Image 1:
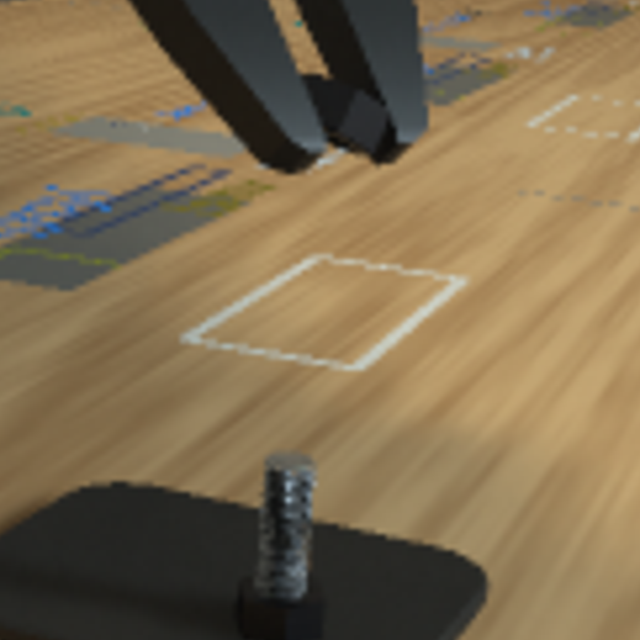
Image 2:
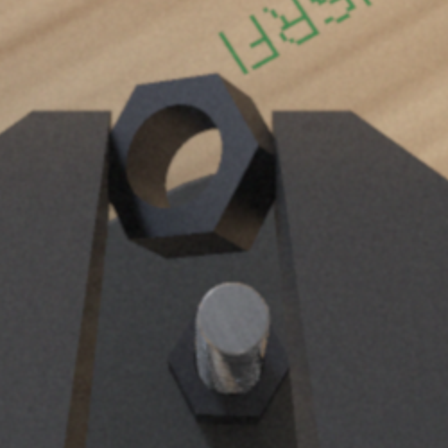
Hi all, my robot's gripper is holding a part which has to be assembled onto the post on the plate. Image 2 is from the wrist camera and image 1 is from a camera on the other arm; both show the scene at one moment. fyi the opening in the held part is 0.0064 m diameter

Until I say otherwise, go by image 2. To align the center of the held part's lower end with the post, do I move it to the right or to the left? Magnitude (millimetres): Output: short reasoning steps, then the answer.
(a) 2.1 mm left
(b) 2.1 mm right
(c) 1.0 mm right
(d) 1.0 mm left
Lower end at (211, 179), post at (233, 317)
Gap along the axis ≈ 36.4 mm
Pushed straight on, it lands at (206, 318)
Its miss has a component of 26.5 px to the left
Scale that way ≈ 12.33 px/mm
Offset = 26.5 / 12.33 = 2.1 mm
Answer: b
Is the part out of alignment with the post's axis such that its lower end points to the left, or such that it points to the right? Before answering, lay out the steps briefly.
Lower end at (211, 179)
10 mm back along its center line: (132, 130)
If it were straight, that would be at (213, 123)
The difference has a component of 80.8 px to the left
At about 17.71 px/mm, that's 80.8 / 17.71 = 4.6 mm
Its upper end leans asin(4.6 / 10) = 27° that way, so its lower end points to the right
Answer: right
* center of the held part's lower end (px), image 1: (327, 137)
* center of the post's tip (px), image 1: (290, 460)
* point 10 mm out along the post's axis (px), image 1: (296, 376)
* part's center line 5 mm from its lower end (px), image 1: (346, 94)
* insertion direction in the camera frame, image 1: [-0.07, 0.93, 0.35]
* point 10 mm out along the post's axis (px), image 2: (236, 286)
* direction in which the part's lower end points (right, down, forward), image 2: [0.46, 0.41, 0.79]
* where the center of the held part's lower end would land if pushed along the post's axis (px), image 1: (304, 456)
